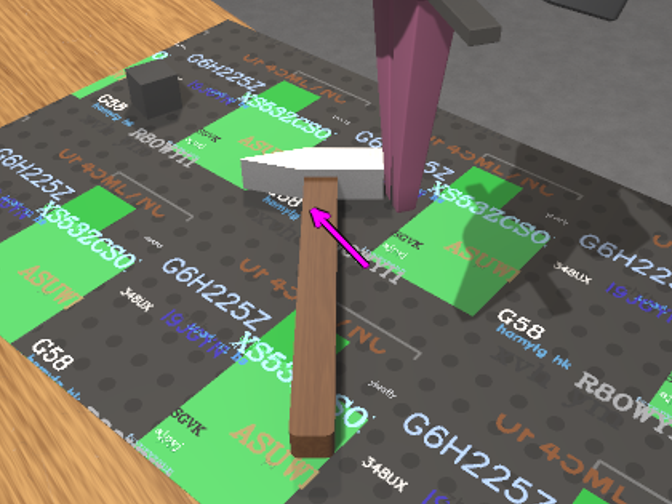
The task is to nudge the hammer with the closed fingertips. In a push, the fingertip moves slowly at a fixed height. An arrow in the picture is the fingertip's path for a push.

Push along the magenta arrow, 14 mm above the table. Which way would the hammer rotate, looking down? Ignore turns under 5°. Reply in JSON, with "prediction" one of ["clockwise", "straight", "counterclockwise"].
{"prediction": "clockwise"}
